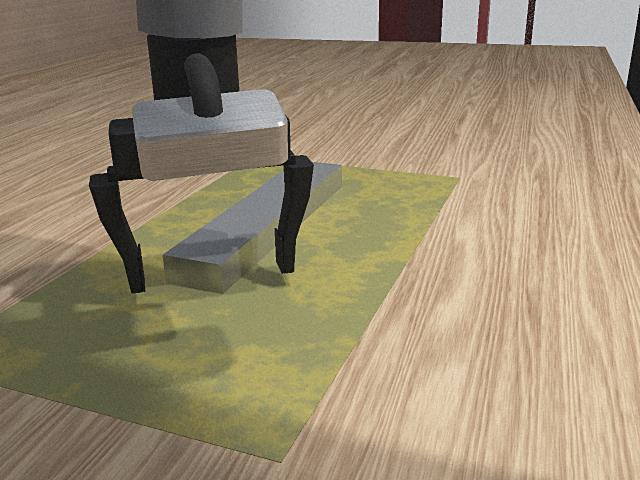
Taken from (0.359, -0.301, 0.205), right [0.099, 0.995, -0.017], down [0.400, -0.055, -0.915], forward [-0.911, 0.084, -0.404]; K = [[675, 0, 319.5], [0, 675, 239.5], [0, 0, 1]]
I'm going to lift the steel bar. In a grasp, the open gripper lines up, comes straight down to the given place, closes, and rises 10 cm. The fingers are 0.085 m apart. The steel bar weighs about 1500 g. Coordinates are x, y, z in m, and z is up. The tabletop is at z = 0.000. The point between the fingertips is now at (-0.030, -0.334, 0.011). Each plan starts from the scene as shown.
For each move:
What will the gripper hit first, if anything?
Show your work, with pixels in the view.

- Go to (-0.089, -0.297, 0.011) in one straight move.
Path of the gripper's tip: (213, 276) to (269, 236)
Height above the table: 0.011 m to 0.011 m
After 0.019 m, a finger hits the steel bar at (164, 268).
Answer: The steel bar

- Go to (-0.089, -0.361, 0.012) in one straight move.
Path of the gripper's tip: (213, 276) to (178, 240)
Height above the table: 0.011 m to 0.012 m
After 0.028 m, a finger hits the steel bar at (257, 233).
Answer: The steel bar
